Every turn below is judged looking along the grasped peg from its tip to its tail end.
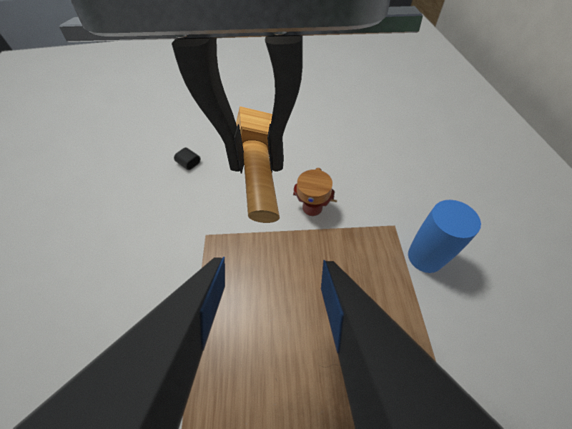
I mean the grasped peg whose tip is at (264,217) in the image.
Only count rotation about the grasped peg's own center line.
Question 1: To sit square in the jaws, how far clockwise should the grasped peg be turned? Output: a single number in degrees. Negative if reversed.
-21
